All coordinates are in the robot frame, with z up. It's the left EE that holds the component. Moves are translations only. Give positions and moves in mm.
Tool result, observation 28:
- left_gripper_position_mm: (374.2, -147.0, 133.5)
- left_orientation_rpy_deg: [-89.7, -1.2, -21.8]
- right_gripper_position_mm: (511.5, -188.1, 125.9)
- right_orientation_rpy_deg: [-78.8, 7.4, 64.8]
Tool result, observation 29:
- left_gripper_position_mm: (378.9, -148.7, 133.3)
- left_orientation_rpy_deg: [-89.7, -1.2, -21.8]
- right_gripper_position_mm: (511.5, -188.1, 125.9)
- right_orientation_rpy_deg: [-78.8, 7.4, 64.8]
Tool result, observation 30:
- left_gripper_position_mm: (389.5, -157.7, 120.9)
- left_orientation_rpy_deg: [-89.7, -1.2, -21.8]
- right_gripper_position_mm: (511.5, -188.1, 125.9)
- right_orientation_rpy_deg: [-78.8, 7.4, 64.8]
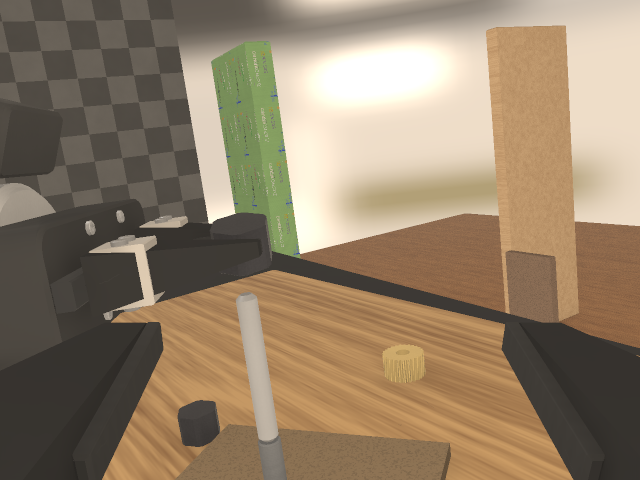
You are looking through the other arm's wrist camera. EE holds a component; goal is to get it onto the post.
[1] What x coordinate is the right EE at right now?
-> 511.5 mm
